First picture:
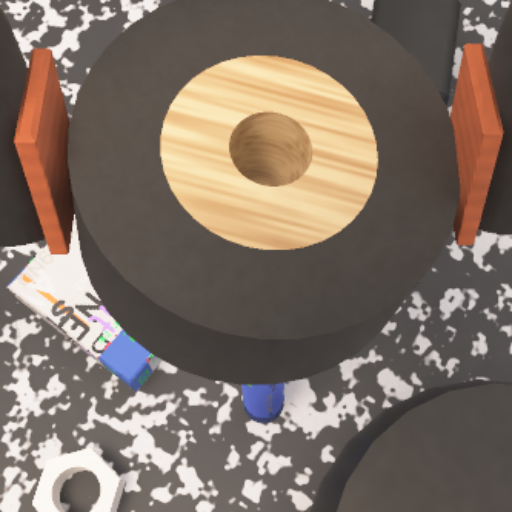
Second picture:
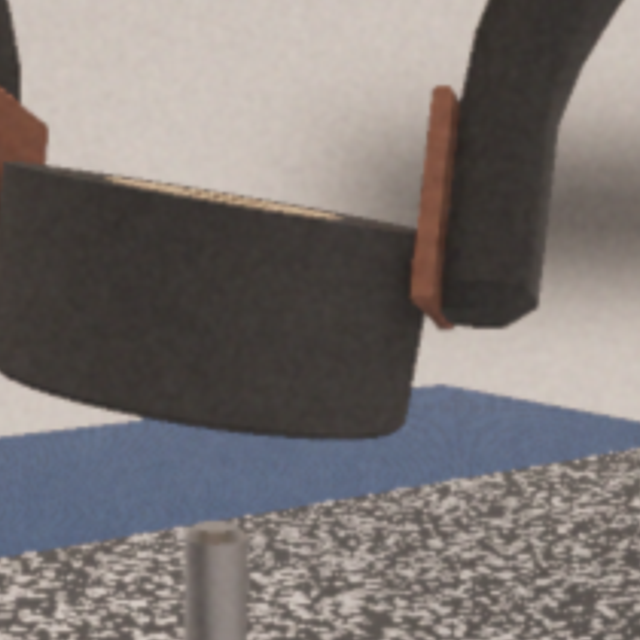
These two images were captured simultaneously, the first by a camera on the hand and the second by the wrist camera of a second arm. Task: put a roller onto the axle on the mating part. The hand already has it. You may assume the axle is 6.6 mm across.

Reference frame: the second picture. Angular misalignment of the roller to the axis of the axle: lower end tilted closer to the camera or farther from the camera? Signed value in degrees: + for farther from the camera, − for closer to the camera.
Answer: -1
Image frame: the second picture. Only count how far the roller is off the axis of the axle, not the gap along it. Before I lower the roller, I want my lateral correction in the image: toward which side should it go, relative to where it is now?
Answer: The right.
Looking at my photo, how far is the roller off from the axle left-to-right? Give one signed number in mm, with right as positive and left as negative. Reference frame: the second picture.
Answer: -1.6 mm
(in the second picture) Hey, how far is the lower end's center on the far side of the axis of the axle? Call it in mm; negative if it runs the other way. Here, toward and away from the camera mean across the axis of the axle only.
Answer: -3.3
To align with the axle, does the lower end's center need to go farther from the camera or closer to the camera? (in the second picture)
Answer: farther
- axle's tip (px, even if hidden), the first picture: (256, 229)
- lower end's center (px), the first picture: (251, 219)
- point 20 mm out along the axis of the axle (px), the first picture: (253, 171)
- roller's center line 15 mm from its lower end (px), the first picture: (267, 162)
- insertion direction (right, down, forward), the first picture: [-0.05, 0.34, 0.94]
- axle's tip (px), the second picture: (215, 526)
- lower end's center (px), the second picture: (198, 394)
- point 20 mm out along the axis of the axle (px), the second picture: (214, 324)
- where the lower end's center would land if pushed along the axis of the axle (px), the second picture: (200, 534)
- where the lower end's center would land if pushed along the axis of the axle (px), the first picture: (253, 255)
